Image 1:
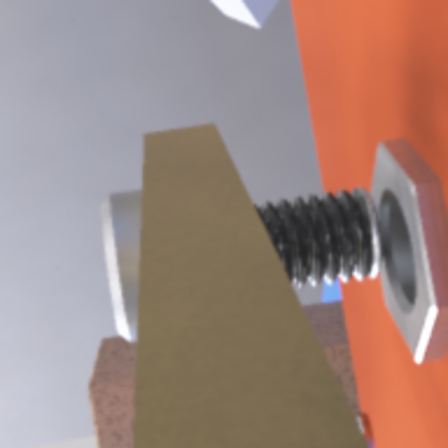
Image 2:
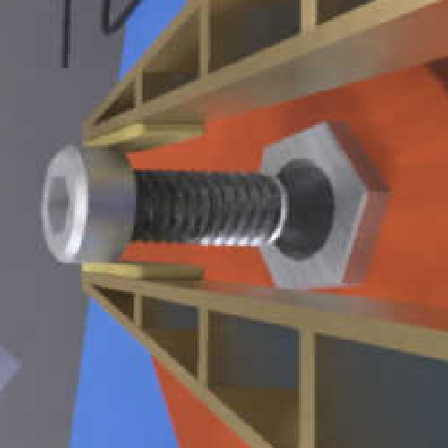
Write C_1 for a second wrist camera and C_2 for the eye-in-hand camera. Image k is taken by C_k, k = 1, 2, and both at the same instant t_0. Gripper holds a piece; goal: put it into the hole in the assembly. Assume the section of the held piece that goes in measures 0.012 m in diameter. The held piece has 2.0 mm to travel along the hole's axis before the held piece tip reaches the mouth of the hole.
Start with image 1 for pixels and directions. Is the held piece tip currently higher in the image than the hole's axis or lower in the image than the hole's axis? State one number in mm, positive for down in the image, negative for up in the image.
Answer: -2.9

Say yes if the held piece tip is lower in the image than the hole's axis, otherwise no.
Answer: No

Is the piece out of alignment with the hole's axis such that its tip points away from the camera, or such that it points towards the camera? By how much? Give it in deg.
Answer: Away, 0.7°

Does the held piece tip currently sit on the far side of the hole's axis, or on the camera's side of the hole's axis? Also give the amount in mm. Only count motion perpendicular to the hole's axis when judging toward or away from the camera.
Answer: Far side, 3.6 mm

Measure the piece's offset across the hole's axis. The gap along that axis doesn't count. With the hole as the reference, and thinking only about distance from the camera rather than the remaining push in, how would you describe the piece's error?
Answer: Further from the camera than the target

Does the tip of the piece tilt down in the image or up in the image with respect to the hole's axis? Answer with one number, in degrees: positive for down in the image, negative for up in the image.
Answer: 1.1

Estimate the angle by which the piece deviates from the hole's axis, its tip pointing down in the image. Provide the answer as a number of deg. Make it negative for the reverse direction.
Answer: 1.1
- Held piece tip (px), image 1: [370, 231]
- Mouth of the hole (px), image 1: [396, 251]
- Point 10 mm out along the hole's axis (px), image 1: [315, 264]
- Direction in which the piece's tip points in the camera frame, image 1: [0.99, -0.14, 0.03]
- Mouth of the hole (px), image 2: [298, 209]
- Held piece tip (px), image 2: [265, 209]
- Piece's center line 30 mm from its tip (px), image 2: [76, 204]
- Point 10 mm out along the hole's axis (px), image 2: [232, 209]
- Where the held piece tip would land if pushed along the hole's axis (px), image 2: [278, 209]
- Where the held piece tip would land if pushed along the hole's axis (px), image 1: [385, 229]
